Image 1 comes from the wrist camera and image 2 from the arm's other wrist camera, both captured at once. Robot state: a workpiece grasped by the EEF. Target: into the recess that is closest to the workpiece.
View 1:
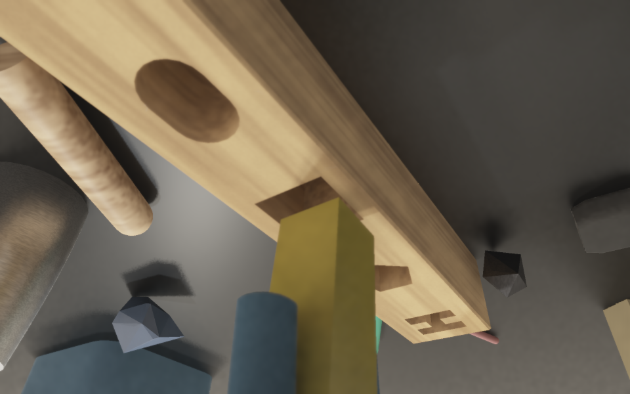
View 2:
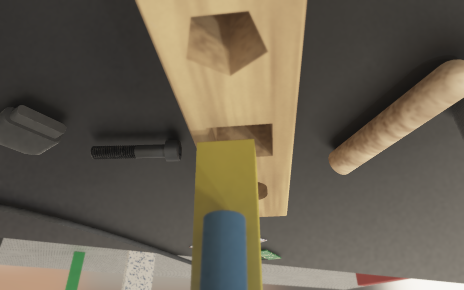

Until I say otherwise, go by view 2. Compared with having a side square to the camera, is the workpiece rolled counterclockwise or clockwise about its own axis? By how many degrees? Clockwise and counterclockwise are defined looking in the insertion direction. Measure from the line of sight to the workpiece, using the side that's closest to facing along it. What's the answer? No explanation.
7 degrees counterclockwise
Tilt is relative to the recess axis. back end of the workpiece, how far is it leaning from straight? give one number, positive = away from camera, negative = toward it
+4°
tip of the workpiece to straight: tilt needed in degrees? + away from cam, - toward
+4°
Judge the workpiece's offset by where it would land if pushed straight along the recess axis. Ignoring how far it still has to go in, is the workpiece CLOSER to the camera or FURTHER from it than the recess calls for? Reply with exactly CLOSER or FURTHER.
CLOSER
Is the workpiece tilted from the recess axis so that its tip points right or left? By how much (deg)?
0 degrees
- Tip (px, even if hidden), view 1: x=328, y=226
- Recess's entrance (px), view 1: x=310, y=211
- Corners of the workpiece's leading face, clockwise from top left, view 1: x=283, y=218, x=338, y=197, x=372, y=234, x=319, y=251
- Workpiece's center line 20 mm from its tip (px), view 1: x=323, y=287
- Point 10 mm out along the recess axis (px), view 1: x=308, y=240
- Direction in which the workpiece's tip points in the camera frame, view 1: [0.07, -0.75, 0.66]
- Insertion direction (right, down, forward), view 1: [0.04, -0.79, 0.62]
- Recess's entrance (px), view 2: x=241, y=142
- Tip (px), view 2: x=228, y=152
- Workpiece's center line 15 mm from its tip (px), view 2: x=228, y=190
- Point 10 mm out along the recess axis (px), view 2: x=242, y=166
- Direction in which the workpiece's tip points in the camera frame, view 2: [-0.01, -0.89, 0.45]
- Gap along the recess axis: 0.005 m
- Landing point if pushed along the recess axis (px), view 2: x=228, y=139
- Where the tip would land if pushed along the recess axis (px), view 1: x=328, y=211
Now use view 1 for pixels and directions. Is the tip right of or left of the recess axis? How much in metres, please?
0.005 m right
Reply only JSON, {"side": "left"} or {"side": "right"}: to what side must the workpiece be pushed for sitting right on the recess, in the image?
{"side": "left"}
